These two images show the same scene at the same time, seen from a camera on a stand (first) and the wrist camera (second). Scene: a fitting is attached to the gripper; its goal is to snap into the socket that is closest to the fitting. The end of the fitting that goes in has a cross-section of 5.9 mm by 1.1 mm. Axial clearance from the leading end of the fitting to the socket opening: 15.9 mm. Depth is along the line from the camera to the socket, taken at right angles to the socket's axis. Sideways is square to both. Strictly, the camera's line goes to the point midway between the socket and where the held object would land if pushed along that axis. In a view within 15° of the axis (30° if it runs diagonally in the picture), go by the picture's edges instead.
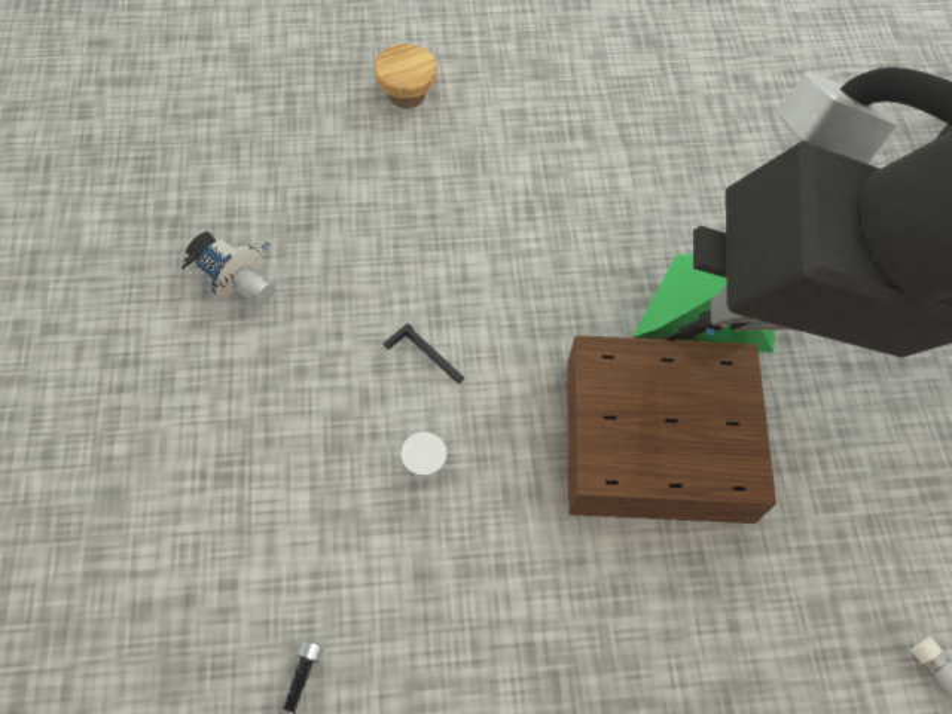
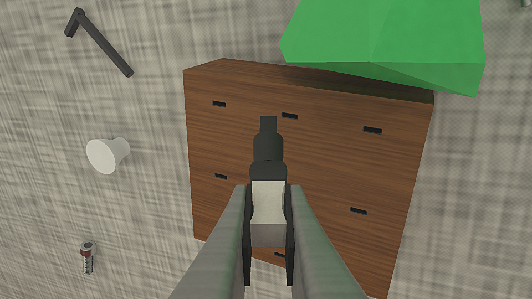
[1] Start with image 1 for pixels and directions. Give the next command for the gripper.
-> Swing the fitting's back end 25 degrees to the left, pivoting on its tip. Move the fitting 4.2 mm to the right and 2.4 mm nearer to the camera. Then push it straight in.

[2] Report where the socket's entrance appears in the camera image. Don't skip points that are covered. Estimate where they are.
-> (667, 360)

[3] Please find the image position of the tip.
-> (668, 339)

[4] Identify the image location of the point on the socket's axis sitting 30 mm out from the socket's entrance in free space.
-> (680, 334)

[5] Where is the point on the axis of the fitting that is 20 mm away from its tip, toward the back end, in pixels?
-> (691, 329)

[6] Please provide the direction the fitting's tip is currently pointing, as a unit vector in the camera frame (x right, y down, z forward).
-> [-0.42, 0.25, 0.87]

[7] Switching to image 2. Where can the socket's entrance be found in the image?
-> (289, 116)

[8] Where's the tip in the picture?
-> (268, 117)

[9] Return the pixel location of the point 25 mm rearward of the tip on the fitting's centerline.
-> (268, 156)

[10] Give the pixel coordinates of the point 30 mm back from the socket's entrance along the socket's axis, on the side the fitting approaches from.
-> (259, 142)

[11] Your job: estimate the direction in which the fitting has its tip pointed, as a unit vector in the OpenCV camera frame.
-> [0.00, -0.56, 0.83]

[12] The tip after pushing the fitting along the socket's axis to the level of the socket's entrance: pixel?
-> (283, 105)

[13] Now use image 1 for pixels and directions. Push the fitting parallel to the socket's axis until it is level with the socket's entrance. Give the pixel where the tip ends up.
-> (662, 353)

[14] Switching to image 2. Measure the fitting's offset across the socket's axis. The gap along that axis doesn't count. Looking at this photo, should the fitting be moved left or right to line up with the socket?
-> It should be moved right.

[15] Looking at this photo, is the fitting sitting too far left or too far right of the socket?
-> It's sitting too far left.
